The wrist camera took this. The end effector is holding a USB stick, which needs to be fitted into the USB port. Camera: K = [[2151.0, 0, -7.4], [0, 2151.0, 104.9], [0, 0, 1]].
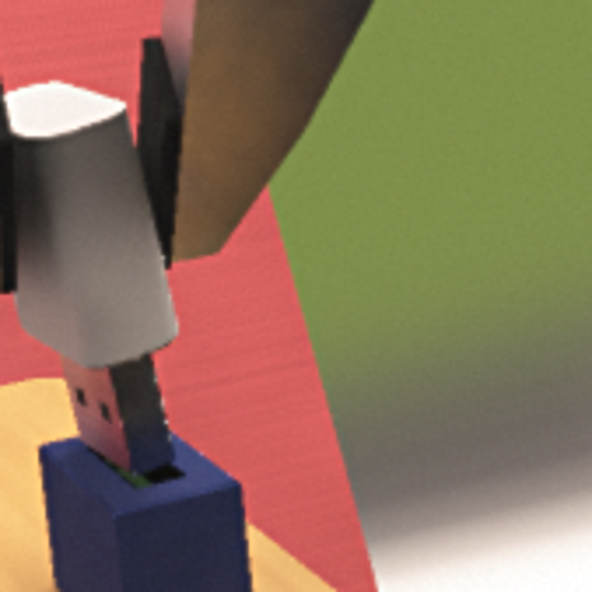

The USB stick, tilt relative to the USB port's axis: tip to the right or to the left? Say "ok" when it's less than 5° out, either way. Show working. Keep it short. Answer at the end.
Tip at [127, 451]
30 mm back along its center line: [55, 151]
If it were straight, that would be at [91, 140]
The difference has a component of 37.3 px to the left
At about 11.05 px/mm, that's 37.3 / 11.05 = 3.4 mm
Its tail end leans asin(3.4 / 30) = 7° that way, so its tip points to the right
Final answer: Right
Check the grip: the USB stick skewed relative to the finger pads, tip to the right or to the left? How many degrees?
Right, 7°
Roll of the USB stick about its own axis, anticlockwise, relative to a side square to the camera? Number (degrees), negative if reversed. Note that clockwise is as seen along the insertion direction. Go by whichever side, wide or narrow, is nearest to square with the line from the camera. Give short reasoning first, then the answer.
Across its tip, its midline runs from [106, 459] to [148, 442]
Square to the camera, that would run from [104, 456] to [150, 445]
So it's rolled about 21° anticlockwise
Final answer: 21
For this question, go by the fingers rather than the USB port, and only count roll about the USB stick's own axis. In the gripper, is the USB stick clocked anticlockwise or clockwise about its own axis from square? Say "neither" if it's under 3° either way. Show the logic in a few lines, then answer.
Across its tip, its midline runs from [106, 459] to [148, 442]
Square in the fingers, that would run from [104, 457] to [150, 444]
So it's rolled about 17° anticlockwise
Final answer: Anticlockwise
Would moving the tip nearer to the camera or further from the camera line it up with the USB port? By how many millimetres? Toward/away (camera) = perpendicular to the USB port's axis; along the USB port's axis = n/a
Nearer, 1.7 mm
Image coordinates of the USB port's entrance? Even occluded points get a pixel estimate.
[135, 461]
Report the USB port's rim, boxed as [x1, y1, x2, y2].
[84, 434, 188, 489]
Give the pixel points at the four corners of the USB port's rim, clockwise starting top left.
[84, 446], [135, 434], [188, 476], [135, 489]
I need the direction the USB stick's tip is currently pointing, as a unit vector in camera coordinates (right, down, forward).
[0.23, 0.94, 0.24]
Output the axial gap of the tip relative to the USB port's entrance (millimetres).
0.4 mm
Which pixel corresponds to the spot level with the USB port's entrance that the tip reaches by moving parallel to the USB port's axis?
[127, 455]
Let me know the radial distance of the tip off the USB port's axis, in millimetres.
1.8 mm
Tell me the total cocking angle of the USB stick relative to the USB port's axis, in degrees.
7°
